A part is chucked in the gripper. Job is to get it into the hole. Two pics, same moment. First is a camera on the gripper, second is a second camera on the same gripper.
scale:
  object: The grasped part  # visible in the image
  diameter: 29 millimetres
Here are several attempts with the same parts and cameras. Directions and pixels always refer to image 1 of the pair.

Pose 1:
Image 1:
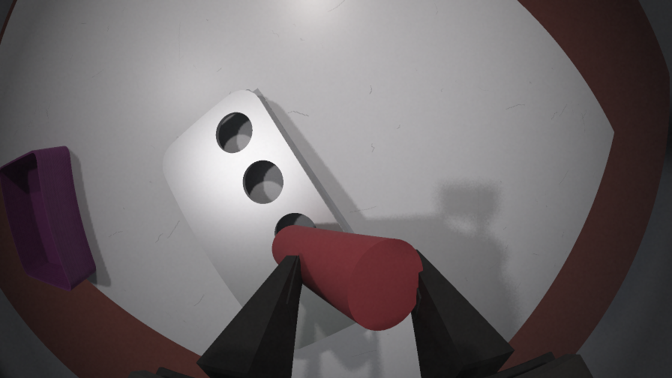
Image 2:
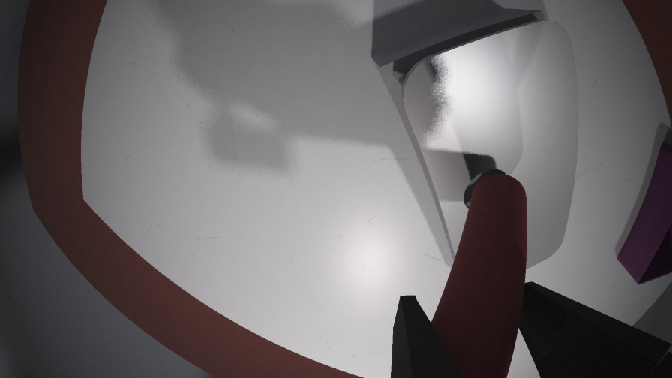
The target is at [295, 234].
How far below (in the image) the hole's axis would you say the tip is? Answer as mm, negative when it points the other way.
5.6

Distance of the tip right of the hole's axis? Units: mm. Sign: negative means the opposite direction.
2.0
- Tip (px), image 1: [294, 248]
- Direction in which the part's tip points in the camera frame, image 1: [-0.45, 0.08, 0.89]

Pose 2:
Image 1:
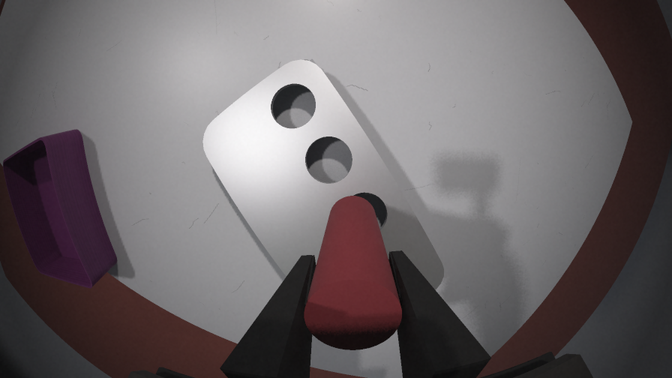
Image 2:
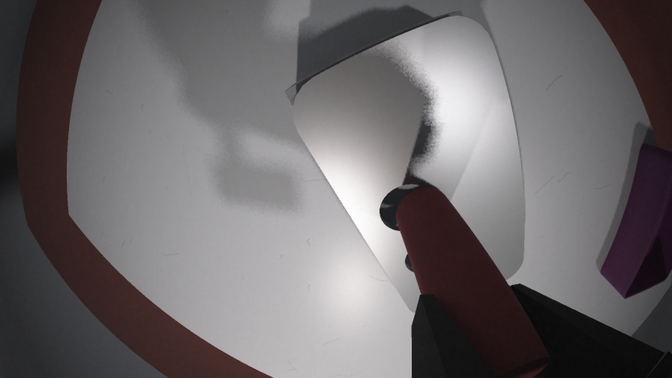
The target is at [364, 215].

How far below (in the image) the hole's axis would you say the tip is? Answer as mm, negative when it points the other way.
0.9

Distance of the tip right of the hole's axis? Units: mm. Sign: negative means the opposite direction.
-7.6
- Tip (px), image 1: [352, 218]
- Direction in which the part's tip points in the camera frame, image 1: [0.06, -0.22, 0.97]

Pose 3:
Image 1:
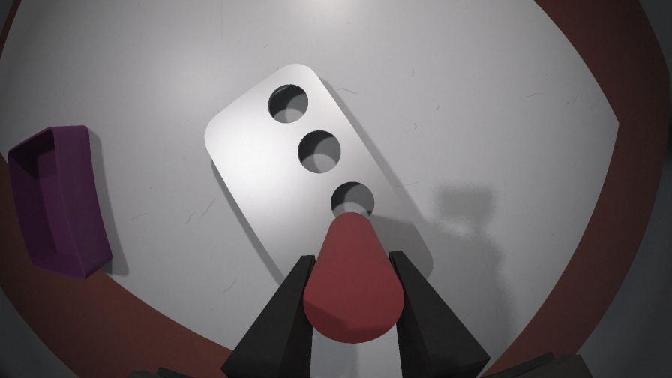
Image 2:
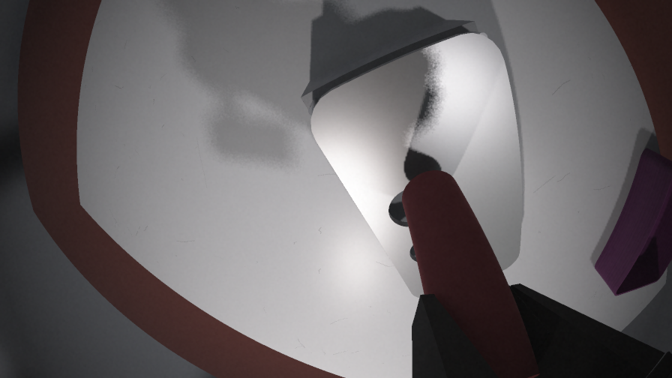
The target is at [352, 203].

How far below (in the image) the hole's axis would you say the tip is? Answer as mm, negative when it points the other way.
18.6

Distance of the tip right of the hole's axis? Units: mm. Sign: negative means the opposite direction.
-1.1
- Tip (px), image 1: [351, 234]
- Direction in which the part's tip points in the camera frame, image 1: [0.05, -0.04, 1.00]

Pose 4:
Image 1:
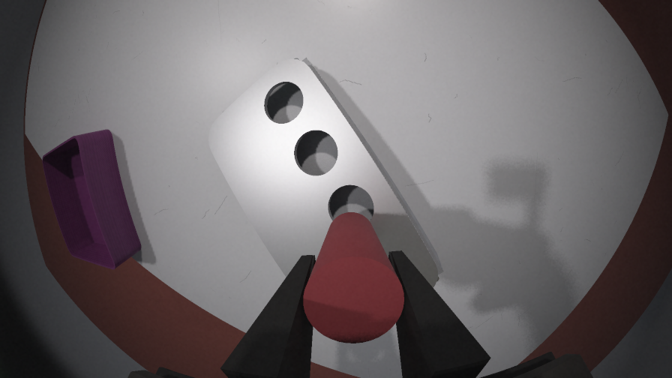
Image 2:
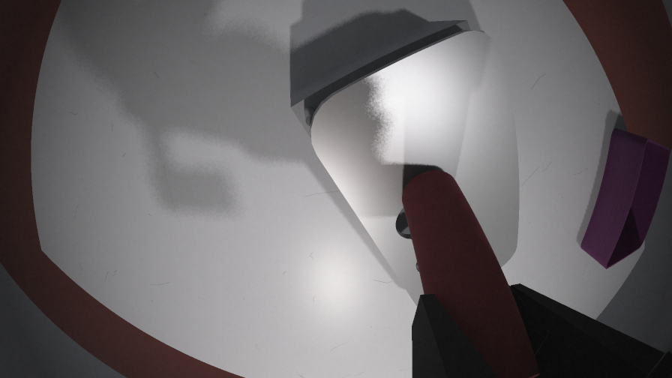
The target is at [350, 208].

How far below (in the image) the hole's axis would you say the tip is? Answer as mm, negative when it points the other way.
16.5

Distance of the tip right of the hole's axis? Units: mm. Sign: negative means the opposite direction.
1.1
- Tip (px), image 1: [351, 234]
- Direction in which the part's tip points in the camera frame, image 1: [0.05, -0.04, 1.00]
